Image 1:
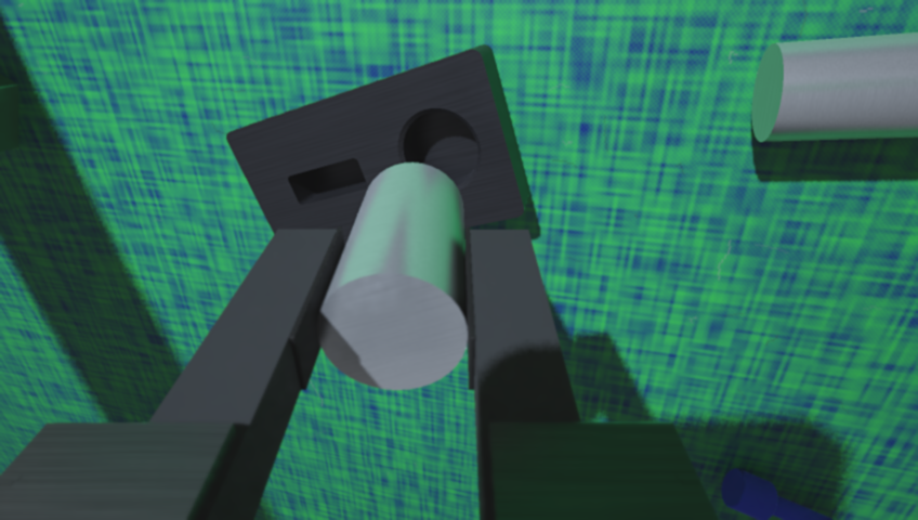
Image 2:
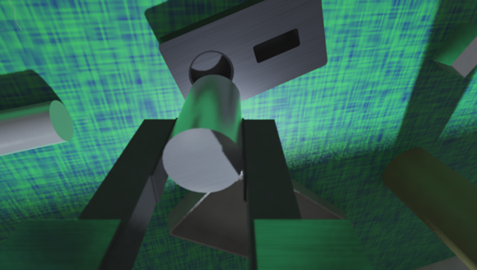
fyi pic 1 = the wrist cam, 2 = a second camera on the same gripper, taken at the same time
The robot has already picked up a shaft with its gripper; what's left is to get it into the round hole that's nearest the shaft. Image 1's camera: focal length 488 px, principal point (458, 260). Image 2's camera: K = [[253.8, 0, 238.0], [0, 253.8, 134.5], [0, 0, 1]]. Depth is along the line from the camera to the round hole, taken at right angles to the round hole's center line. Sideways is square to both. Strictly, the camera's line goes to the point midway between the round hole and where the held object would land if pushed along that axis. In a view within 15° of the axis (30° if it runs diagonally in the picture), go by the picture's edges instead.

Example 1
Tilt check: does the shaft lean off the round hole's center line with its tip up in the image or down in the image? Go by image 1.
Up
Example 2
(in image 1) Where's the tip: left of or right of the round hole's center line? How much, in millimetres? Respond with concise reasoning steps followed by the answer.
Tip at (414, 210), round hole at (438, 152)
Gap along the axis ≈ 48.1 mm
Pushed straight in, it lands at (456, 161)
Its miss has a component of 17.8 px right
Scale that way ≈ 2.59 px/mm
Offset = 17.8 / 2.59 = 6.9 mm
Answer: Right, 6.9 mm
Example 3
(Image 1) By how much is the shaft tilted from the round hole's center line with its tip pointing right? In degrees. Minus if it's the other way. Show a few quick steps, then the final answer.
Tip at (414, 210)
50 mm back along its center line: (396, 317)
If it were straight, that would be at (332, 303)
The difference has a component of 59.4 px right
At about 4.63 px/mm, that's 59.4 / 4.63 = 12.8 mm
Its rear end leans asin(12.8 / 50) = 15° that way, so its tip points left
Answer: -15
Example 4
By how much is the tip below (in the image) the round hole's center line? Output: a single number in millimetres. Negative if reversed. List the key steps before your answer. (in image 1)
Tip at (414, 210), round hole at (438, 152)
Gap along the axis ≈ 48.1 mm
Pushed straight in, it lands at (456, 161)
Its miss has a component of 7.2 px down in the image
Scale that way ≈ 2.62 px/mm
Offset = 7.2 / 2.62 = 2.7 mm
Answer: 2.7
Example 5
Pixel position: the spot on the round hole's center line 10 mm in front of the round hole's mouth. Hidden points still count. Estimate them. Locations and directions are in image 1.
(430, 160)
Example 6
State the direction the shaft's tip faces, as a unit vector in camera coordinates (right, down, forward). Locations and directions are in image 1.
[-0.01, -0.52, 0.85]
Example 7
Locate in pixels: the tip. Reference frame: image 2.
(214, 100)
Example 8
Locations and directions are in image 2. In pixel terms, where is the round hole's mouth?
(211, 73)
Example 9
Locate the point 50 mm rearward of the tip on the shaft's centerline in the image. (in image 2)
(204, 153)
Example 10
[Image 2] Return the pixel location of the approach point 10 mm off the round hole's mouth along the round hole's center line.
(214, 78)
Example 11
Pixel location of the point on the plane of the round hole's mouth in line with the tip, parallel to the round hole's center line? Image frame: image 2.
(201, 70)
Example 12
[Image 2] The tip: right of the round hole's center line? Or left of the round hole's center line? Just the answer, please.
Left
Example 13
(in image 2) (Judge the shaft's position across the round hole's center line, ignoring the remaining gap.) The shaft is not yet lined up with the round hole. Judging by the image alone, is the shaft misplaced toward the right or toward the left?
Toward the left
